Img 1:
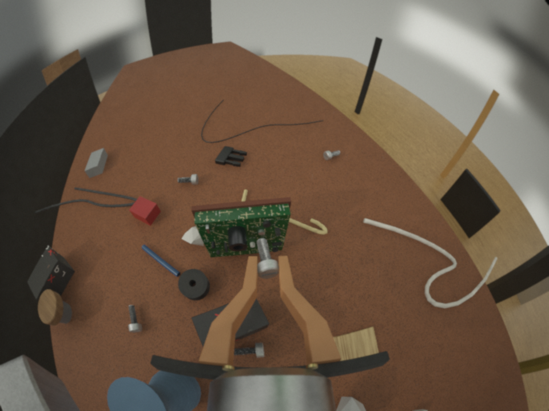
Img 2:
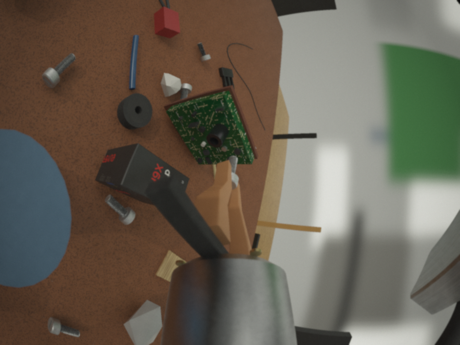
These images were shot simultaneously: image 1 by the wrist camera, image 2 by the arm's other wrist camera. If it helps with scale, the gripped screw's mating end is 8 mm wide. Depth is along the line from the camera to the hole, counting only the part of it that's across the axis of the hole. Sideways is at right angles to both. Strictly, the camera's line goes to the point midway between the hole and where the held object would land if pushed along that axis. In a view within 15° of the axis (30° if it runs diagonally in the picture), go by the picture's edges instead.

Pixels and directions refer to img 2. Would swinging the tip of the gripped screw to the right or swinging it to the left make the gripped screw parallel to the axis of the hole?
right

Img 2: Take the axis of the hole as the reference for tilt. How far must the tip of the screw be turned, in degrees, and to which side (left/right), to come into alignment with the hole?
9 degrees, right

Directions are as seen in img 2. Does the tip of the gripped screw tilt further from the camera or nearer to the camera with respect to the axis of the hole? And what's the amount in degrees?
5° further

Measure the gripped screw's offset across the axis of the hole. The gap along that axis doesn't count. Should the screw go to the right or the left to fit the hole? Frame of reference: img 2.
It should go to the left.

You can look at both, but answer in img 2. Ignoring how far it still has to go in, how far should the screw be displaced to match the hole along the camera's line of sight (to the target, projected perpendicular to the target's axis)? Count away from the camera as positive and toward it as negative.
-4.8 mm

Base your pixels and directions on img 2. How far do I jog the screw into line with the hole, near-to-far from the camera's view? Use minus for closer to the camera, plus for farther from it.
-4.8 mm
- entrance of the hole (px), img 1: (238, 247)
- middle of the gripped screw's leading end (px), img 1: (261, 241)
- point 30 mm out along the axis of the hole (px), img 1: (241, 282)
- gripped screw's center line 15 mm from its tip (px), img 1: (265, 257)
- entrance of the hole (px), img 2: (214, 141)
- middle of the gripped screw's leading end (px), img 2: (233, 158)
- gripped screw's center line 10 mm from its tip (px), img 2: (231, 166)
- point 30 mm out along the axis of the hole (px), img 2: (198, 165)
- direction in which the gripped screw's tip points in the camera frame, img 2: [0.18, -0.76, 0.62]
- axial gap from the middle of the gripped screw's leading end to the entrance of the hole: 2.7 mm
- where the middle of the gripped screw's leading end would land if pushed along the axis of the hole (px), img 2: (234, 156)
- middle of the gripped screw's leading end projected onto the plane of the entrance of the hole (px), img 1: (261, 238)

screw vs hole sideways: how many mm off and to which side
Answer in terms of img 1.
19.3 mm, right

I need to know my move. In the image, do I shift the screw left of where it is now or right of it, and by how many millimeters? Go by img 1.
Left of it, 19.3 mm

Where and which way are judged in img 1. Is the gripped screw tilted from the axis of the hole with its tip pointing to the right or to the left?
left
